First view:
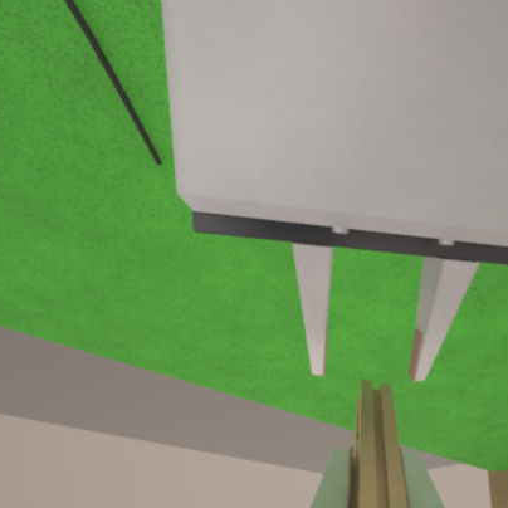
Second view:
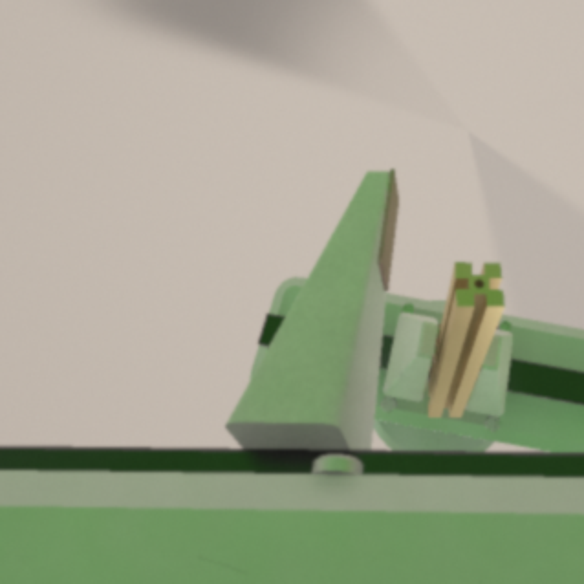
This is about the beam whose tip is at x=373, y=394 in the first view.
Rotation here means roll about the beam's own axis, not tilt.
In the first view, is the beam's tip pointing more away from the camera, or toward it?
away
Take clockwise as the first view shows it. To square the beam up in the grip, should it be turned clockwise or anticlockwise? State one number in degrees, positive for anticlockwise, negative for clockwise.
11
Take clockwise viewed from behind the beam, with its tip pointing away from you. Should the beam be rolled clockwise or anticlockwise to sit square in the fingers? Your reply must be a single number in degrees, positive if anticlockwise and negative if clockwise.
11
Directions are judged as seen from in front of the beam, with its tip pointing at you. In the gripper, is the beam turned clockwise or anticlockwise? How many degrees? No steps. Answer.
anticlockwise, 11 deg
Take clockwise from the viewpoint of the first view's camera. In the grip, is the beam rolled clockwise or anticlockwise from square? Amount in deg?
clockwise, 11 deg
